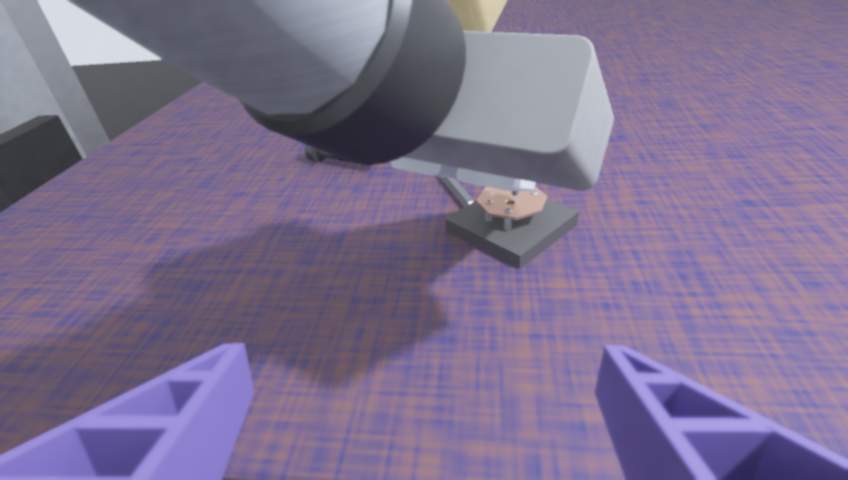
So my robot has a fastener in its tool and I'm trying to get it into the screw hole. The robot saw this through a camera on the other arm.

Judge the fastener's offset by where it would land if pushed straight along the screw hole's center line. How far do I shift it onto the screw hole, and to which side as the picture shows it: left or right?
2.9 mm to the left
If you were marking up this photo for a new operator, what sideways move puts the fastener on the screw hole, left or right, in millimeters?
Left, 2.9 mm
